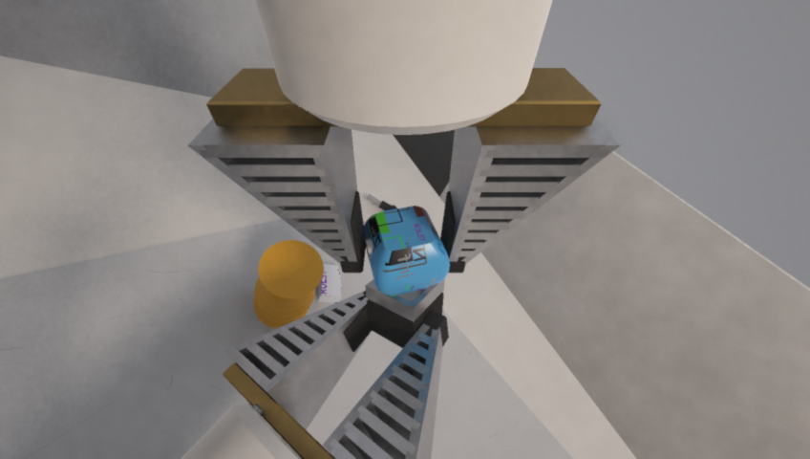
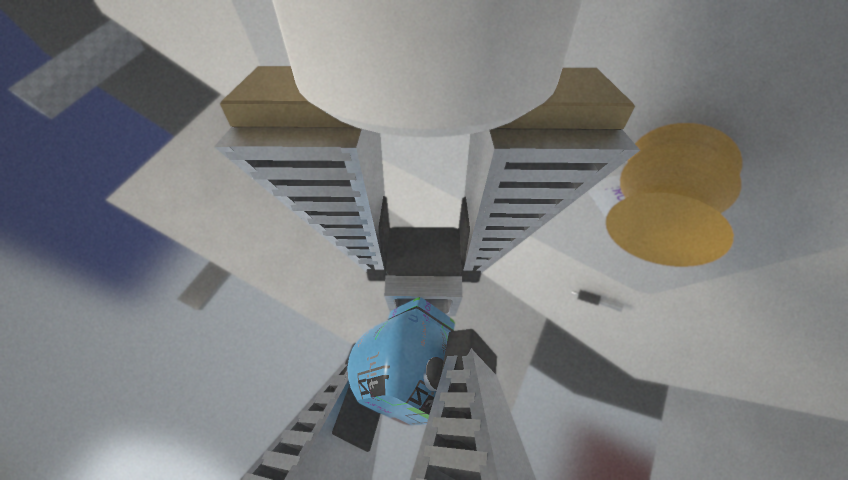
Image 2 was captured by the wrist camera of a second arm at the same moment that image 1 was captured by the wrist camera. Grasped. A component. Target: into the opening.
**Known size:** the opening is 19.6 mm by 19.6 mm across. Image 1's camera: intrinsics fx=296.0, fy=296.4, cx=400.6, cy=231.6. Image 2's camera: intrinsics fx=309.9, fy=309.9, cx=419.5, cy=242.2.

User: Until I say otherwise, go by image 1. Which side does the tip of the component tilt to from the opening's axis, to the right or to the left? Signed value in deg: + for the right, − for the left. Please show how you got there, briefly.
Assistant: Tip at (403, 276)
30 mm back along its center line: (404, 229)
If it were straight, that would be at (403, 213)
The difference has a component of 0.5 px to the right
At about 2.64 px/mm, that's 0.5 / 2.64 = 0.2 mm
Its back end leans asin(0.2 / 30) = 0° that way
Answer: 0
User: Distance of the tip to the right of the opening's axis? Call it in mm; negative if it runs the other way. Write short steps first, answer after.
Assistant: Tip at (403, 276), opening at (405, 281)
Gap along the axis ≈ 3.5 mm
Pushed straight in, it lands at (403, 283)
Its miss has a component of 2.0 px to the left
Scale that way ≈ 2.24 px/mm
Offset = 2.0 / 2.24 = 0.9 mm
Answer: -0.9
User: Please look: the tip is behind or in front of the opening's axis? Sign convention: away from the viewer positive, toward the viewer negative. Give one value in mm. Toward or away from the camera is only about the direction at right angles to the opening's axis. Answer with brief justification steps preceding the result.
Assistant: Image 1: tip at (403, 276), opening at (405, 281)
Image 2: tip at (422, 315), opening at (423, 307)
Let g be the gap along the axis, d the offset away from image 1's camera, and s the offset to the right in image 1
s ≈ -0.9 mm
In image 1 it looks 1.9 mm out along the axis: 0.81 g + 0.59 d = 1.9
In image 2 it looks -0.2 mm across the axis (right is positive): 0.58 d - 0.81 s = -0.2
Solving: g = 3.5 mm, d = -1.6 mm
Answer: -1.6
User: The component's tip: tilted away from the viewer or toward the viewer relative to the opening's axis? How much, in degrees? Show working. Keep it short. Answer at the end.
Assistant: If it were straight, the component would be seen about 55° from end-on
It's seen about 34° from end-on
Its back end leans 55 - 34 = 21° toward the viewer, so its tip points away from the viewer
Answer: Away, 21 degrees
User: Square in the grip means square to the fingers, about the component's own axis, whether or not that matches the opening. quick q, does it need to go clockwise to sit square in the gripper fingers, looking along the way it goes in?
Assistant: yes
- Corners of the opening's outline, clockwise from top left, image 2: (394, 298), (452, 299), (448, 314), (398, 313)
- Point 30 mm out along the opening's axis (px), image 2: (422, 400)
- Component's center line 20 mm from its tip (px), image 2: (408, 371)
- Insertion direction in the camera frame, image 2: [0.02, -0.89, 0.46]
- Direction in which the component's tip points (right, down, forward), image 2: [0.22, -0.70, 0.68]
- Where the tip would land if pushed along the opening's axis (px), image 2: (422, 305)
